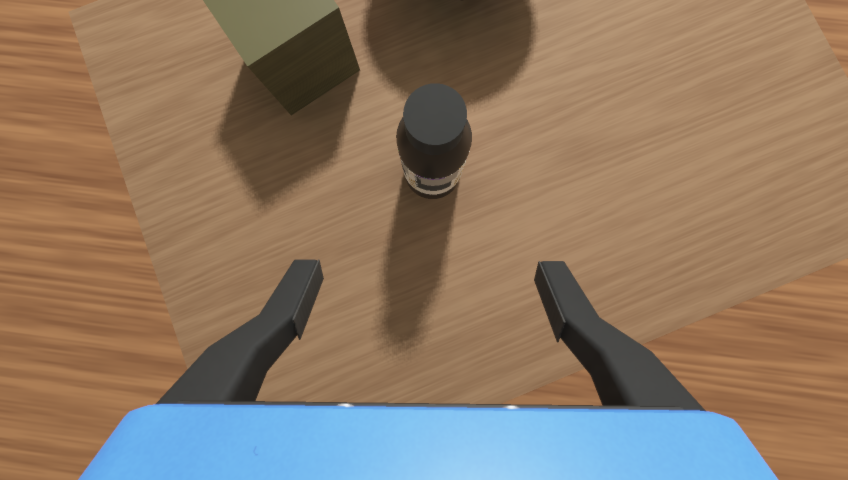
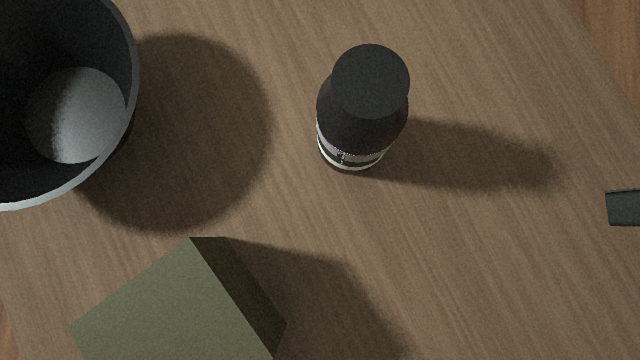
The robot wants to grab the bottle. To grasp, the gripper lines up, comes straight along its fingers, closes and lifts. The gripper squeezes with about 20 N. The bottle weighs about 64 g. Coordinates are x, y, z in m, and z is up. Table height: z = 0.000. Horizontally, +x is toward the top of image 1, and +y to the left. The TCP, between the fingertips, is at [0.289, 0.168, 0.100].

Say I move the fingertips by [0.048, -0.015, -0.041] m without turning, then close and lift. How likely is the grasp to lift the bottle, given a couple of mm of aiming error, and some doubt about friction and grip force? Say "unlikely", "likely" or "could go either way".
unlikely

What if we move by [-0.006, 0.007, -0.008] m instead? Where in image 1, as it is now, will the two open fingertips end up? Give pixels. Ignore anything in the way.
[310, 283] and [513, 284]

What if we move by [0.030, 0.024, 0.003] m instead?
[257, 189] and [471, 190]
